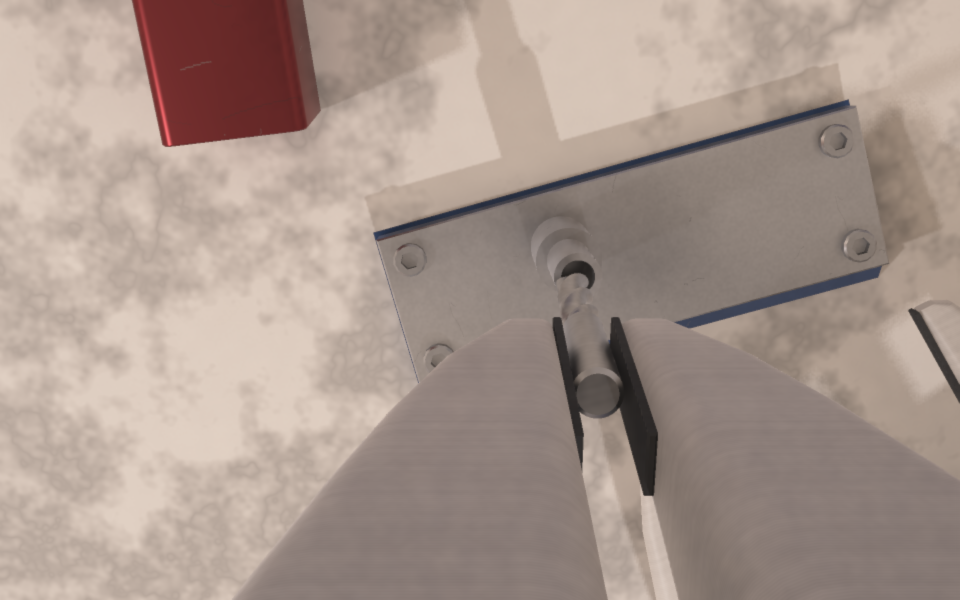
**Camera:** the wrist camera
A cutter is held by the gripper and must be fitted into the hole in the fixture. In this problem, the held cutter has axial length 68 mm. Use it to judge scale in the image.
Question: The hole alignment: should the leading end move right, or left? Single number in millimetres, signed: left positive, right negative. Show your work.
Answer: Leading end at [571, 283], hole at [578, 277]
Gap along the axis ≈ 2.0 mm
Pushed straight in, it lands at [570, 281]
Its miss has a component of 7.1 px left
Scale that way ≈ 6.1 px/mm
Offset = 7.1 / 6.1 = 1.2 mm
Answer: -1.2
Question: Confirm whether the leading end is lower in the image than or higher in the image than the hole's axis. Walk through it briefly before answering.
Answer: Leading end at [571, 283], hole at [578, 277]
Gap along the axis ≈ 2.0 mm
Pushed straight in, it lands at [570, 281]
Its miss has a component of 4.3 px down in the image
Scale that way ≈ 6.02 px/mm
Offset = 4.3 / 6.02 = 0.7 mm
Answer: lower
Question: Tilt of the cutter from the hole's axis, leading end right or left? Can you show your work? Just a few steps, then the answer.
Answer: Leading end at [571, 283]
50 mm back along its center line: [588, 353]
If it were straight, that would be at [609, 356]
The difference has a component of 20.7 px left
At about 8.66 px/mm, that's 20.7 / 8.66 = 2.4 mm
Its rear end leans asin(2.4 / 50) = 3° that way, so its leading end points right
Answer: right
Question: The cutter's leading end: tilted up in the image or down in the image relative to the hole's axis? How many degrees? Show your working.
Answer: Leading end at [571, 283]
50 mm back along its center line: [588, 353]
If it were straight, that would be at [609, 356]
The difference has a component of 3.0 px up in the image
At about 8.42 px/mm, that's 3.0 / 8.42 = 0.4 mm
Its rear end leans asin(0.4 / 50) = 0° that way
Answer: 0°
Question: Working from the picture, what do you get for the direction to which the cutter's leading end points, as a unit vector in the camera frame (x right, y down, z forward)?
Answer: [0.05, -0.18, 0.98]
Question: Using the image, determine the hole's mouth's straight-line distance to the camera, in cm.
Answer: 17.3 cm
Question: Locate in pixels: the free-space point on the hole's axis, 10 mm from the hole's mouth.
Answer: [584, 287]
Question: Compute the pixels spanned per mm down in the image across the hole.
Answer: 6.0
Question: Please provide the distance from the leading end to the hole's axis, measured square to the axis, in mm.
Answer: 1.4
